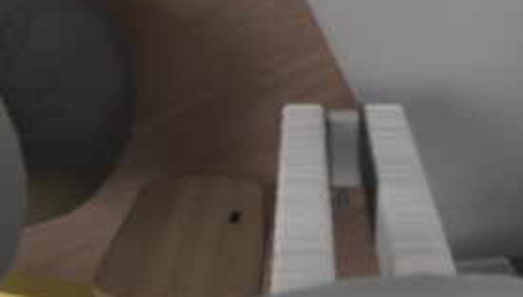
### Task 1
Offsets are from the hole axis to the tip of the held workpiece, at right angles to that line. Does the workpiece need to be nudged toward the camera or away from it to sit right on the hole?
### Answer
Away from it

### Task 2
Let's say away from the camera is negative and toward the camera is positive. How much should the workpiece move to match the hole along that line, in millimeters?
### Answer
-3.6 mm

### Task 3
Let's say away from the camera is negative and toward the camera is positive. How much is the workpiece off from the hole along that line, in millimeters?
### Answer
+3.6 mm

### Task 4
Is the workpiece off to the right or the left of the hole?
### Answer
It's off to the right.

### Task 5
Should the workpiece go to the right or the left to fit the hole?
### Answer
It should go to the left.
